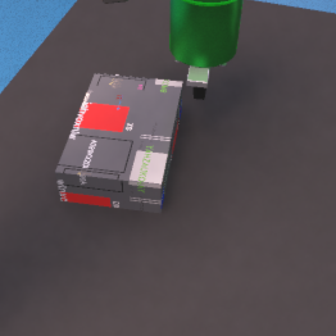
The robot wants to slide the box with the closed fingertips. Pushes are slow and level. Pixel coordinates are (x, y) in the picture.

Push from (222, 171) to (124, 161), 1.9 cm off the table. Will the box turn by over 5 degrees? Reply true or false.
true

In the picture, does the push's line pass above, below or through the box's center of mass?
Below it

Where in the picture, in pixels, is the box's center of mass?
(125, 137)

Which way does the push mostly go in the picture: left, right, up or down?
left
